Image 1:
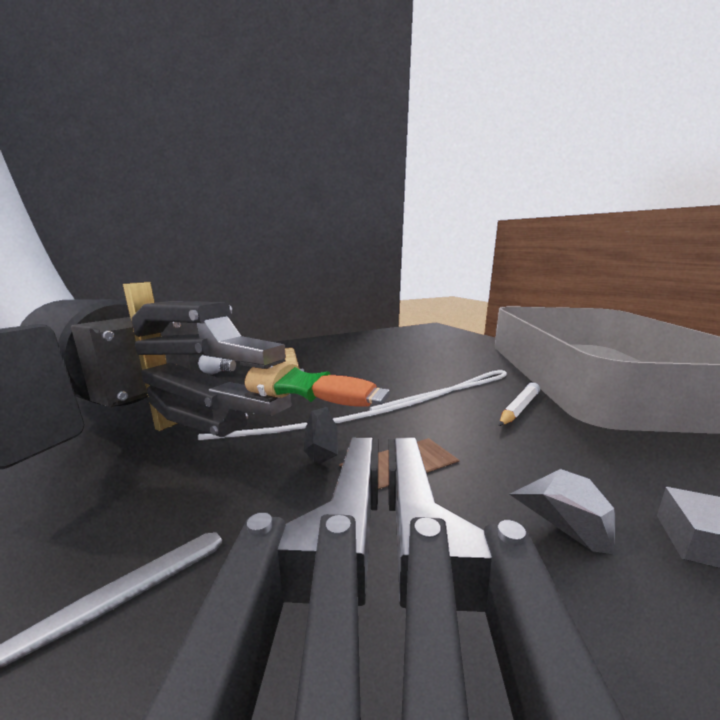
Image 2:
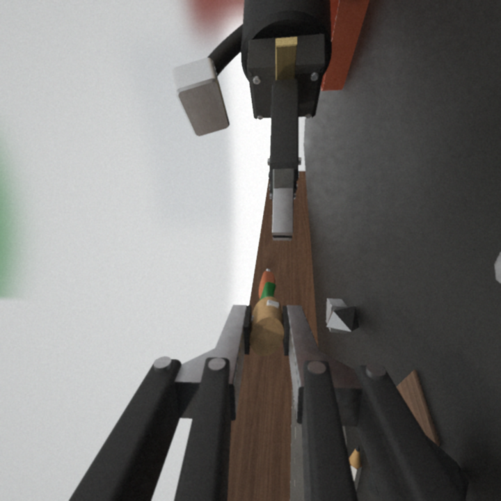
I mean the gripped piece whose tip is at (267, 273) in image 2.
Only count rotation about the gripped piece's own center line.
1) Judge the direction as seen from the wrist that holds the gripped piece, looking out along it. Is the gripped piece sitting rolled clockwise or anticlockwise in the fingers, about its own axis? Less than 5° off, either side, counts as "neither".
Clockwise
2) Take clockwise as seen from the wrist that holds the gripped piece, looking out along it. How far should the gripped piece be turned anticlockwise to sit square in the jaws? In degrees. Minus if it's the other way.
17
